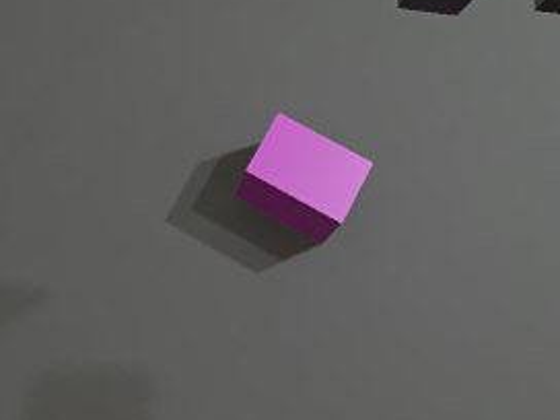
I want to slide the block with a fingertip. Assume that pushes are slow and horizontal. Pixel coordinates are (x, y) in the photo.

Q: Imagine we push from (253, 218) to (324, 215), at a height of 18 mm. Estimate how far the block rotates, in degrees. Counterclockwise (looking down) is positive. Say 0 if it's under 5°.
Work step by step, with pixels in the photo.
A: In the photo, it goes mostly right.
The center of mass is at (301, 179).
The push's line passes below the center of mass.
Pushing right, below the center of mass, turns it counterclockwise.
Answer: 24
